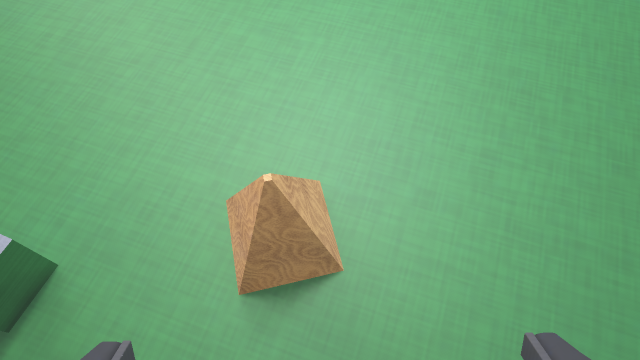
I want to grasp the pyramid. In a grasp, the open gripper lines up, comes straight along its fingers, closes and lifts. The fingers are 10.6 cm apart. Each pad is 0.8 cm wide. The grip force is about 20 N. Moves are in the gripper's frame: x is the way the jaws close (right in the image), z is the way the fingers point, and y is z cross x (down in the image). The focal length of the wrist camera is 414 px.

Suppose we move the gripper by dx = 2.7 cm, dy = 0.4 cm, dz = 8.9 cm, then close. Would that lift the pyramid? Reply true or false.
false

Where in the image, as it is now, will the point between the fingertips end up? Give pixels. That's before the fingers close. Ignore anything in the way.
(381, 217)

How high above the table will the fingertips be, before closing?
1.9 cm
